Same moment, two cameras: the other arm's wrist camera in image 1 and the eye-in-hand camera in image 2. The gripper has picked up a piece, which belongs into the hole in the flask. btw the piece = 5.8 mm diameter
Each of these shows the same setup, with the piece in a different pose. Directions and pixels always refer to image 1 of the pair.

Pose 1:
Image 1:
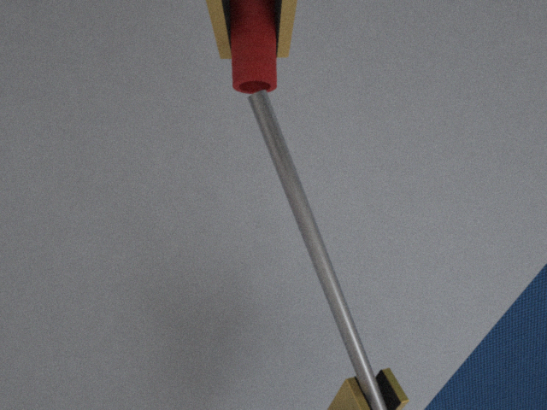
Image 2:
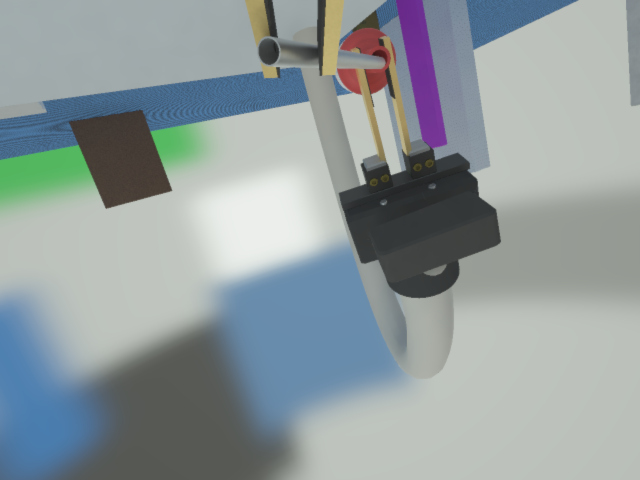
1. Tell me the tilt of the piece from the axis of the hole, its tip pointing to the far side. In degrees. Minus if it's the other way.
-6

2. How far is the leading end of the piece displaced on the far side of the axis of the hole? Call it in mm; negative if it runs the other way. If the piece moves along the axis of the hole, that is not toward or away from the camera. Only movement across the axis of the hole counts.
-2

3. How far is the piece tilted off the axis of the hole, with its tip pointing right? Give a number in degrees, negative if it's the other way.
-20

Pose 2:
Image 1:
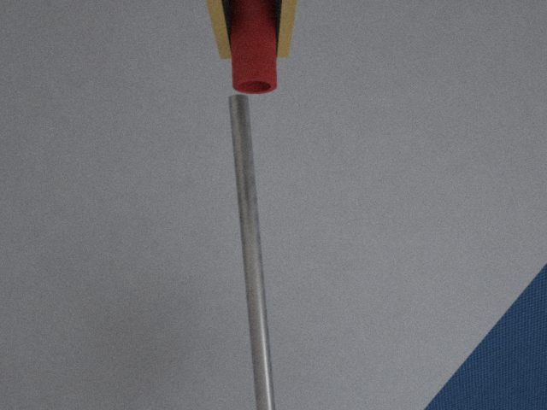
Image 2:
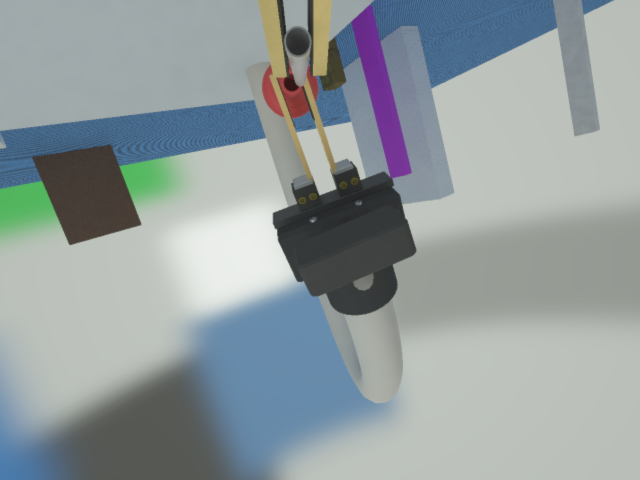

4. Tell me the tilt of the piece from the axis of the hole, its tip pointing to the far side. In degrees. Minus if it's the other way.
1

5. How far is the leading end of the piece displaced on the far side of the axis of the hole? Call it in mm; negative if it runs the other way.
-1

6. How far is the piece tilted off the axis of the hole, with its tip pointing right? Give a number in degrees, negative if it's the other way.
-3

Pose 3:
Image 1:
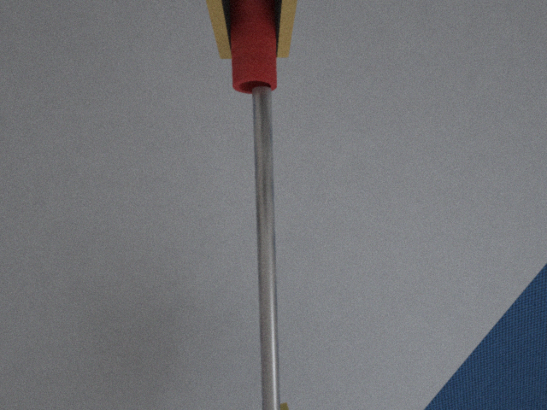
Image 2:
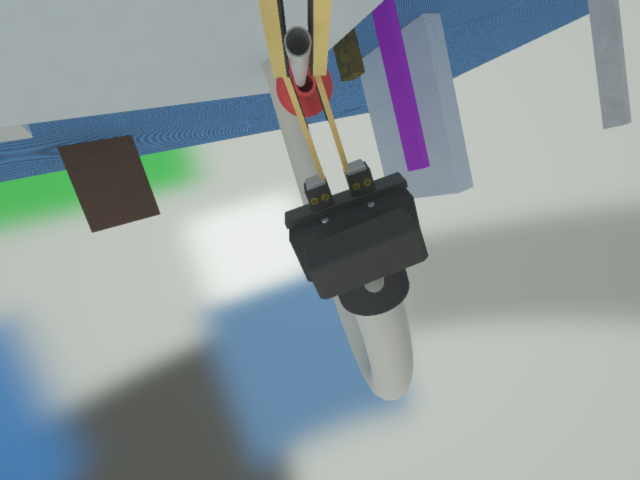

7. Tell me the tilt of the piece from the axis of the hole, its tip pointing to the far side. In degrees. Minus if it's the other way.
0

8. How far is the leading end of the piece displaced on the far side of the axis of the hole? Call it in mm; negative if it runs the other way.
2

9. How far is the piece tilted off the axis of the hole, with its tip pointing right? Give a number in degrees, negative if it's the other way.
0

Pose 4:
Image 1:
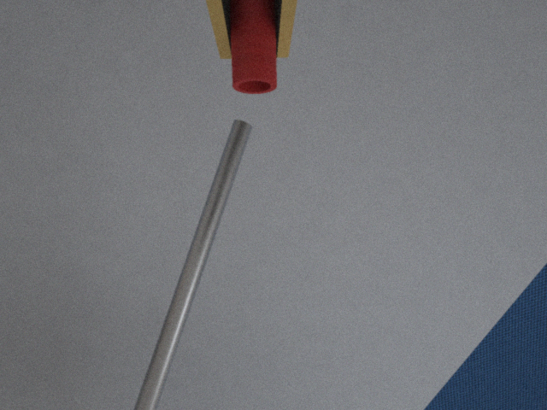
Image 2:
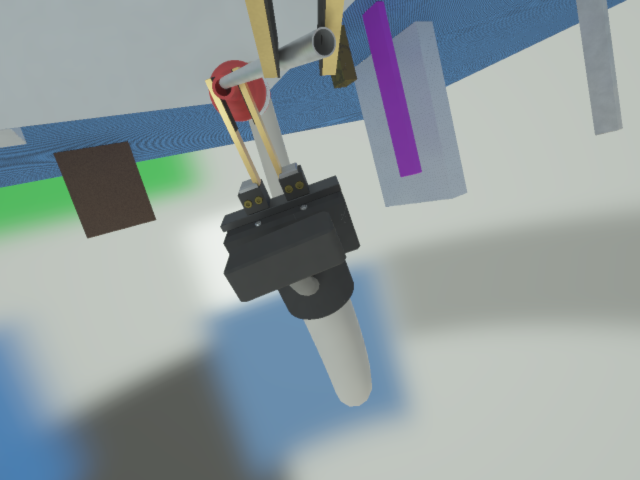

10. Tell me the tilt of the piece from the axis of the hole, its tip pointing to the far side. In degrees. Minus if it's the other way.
7

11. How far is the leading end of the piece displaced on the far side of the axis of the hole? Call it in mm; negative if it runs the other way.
1

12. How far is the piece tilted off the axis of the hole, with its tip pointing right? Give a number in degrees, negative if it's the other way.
20

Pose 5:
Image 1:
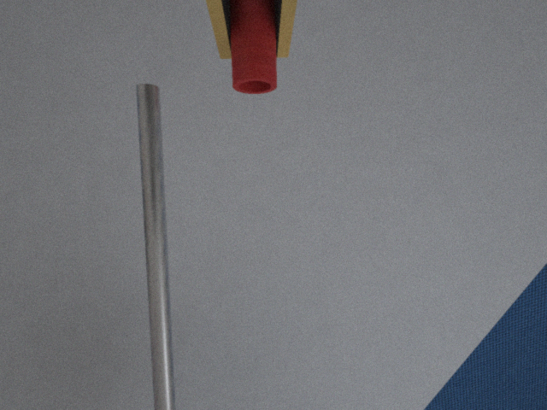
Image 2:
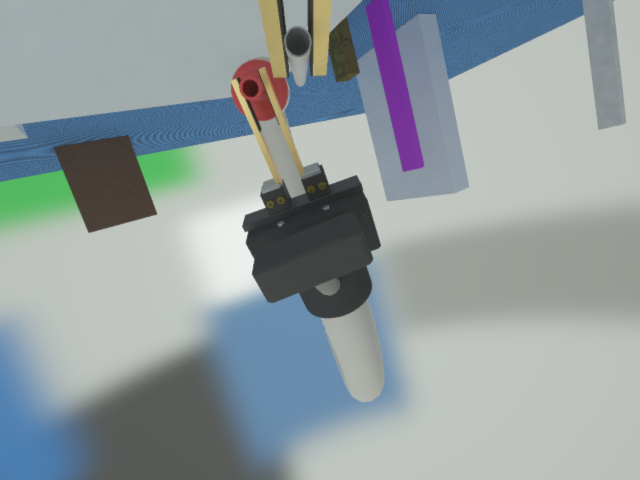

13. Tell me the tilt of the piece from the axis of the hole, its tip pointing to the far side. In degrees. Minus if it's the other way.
0

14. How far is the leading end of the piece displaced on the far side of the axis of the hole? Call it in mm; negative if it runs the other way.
-1

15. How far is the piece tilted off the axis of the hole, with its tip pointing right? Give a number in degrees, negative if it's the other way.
0

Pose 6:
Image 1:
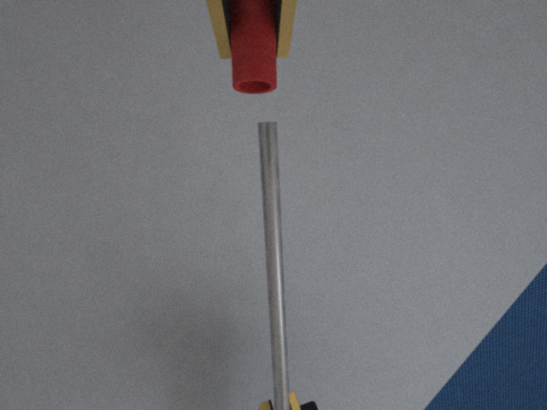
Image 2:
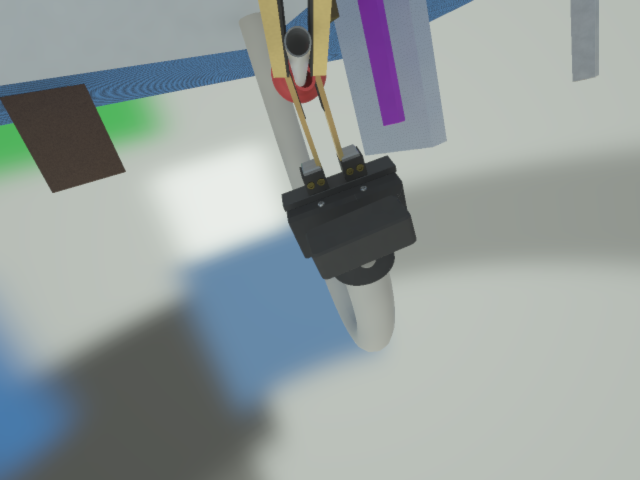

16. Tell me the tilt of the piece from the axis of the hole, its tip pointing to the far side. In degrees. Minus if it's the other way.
-9

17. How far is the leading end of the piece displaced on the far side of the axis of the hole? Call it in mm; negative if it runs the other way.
1

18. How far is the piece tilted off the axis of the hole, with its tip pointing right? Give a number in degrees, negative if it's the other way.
-2
